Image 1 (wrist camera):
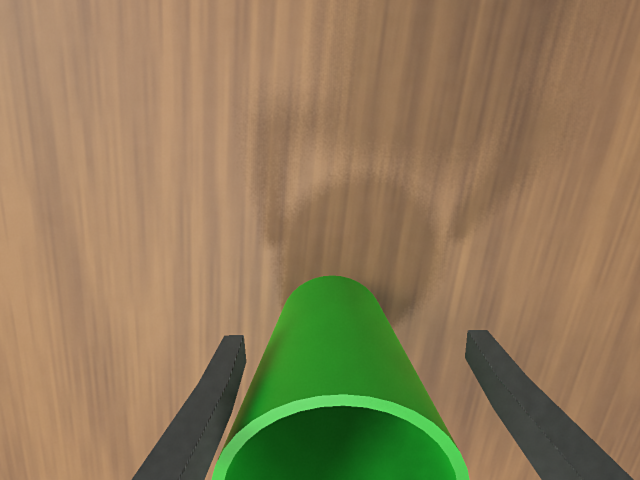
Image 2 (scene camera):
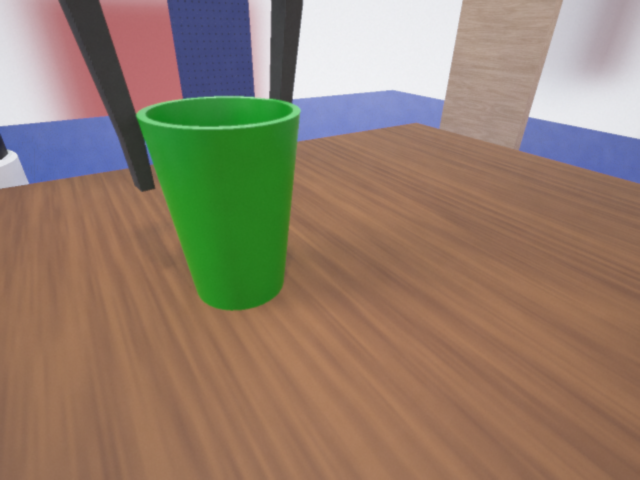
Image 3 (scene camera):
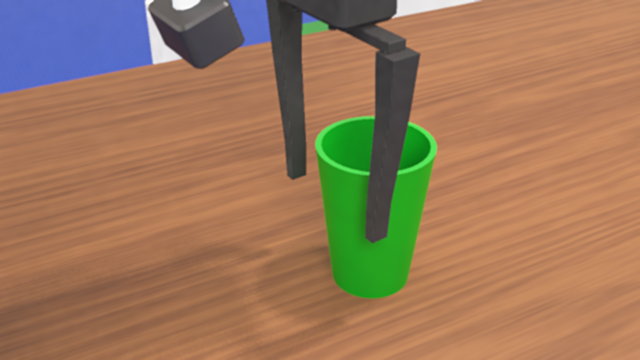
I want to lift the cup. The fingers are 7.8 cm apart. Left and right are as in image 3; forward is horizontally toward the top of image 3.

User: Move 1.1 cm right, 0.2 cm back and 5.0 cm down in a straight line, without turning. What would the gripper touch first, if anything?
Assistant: Nothing
